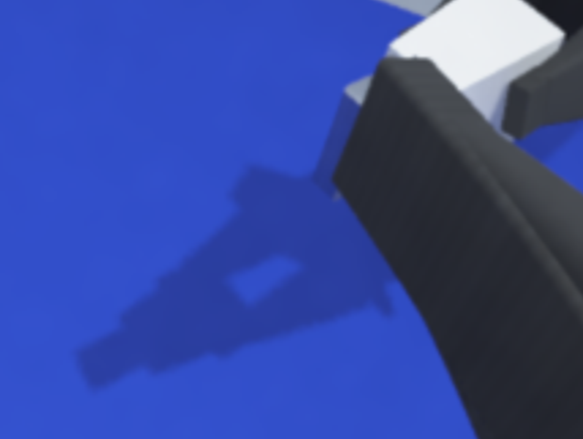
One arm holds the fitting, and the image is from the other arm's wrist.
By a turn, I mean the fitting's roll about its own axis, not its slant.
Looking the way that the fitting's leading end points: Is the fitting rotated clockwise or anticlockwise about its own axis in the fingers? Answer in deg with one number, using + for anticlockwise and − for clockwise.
15
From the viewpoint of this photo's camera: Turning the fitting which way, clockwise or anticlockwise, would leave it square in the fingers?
Anticlockwise
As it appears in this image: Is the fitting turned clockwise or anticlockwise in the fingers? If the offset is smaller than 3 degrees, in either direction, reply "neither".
Clockwise
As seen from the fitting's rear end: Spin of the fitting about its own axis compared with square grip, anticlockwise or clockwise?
Anticlockwise
